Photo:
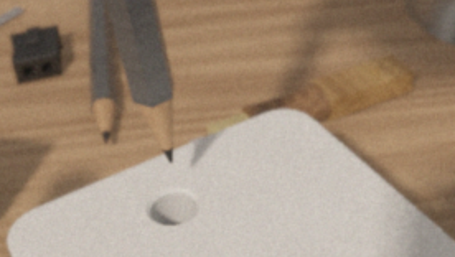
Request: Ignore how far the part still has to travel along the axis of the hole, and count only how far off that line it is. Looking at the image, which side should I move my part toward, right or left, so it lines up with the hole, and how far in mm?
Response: Left, 1 mm
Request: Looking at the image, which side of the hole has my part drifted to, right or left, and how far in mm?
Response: Right, 1 mm
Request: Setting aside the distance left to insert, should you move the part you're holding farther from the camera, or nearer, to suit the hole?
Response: Nearer
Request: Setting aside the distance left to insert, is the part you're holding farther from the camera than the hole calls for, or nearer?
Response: Farther
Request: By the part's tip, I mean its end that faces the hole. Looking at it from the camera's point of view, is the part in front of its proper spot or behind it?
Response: behind
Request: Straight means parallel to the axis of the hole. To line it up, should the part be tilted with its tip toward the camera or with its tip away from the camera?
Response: Tilt it 4° with its tip toward the camera.
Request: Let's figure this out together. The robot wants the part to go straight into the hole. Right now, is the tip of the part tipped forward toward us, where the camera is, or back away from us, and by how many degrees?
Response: Back away from us, 4 degrees.
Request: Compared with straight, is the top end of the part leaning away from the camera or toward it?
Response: Toward
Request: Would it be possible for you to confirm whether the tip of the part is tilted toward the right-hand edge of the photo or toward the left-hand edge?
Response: It is tilted toward the right-hand edge.
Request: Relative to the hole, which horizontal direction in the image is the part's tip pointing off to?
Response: Right
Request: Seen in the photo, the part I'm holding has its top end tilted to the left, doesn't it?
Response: Yes
